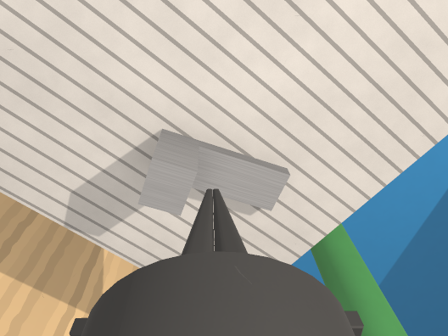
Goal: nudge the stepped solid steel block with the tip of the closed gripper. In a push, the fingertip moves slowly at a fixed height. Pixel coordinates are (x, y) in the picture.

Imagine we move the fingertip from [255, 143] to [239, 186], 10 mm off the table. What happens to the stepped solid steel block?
It slides, and turns clockwise by about 30° (seen from above).

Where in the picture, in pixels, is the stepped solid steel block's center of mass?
[195, 172]

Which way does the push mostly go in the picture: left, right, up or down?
down
